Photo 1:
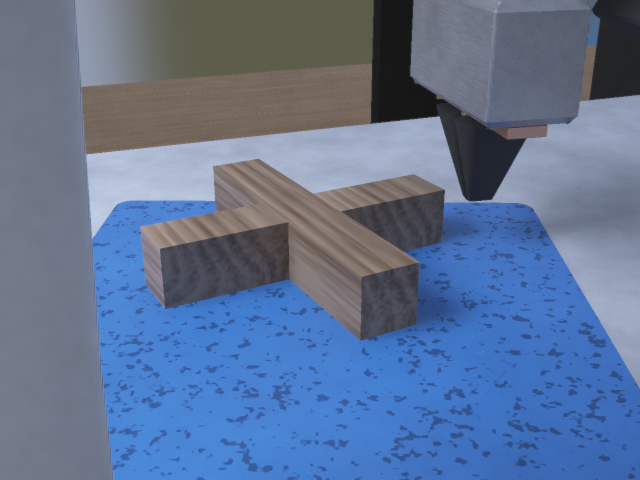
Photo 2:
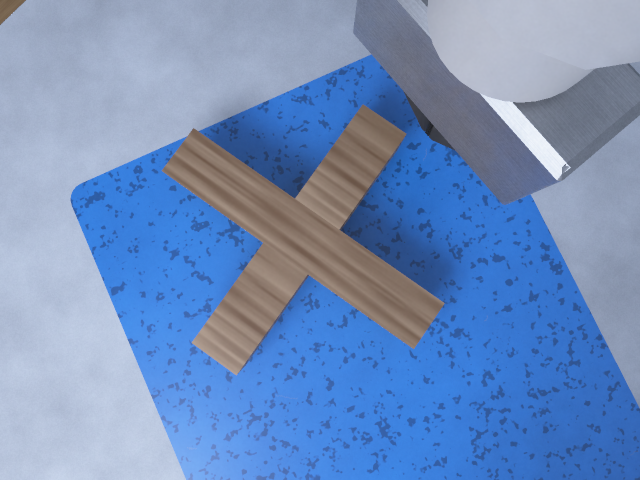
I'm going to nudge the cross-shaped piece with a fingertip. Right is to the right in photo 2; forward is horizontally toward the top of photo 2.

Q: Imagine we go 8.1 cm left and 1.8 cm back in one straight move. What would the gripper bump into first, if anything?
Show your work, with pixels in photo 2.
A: Path of the gripper's tip: (435, 127) to (290, 158)
Height above the table: 2.7 cm to 2.7 cm
After 1.0 cm, a finger hits the cross-shaped piece at (406, 134).
Answer: The cross-shaped piece
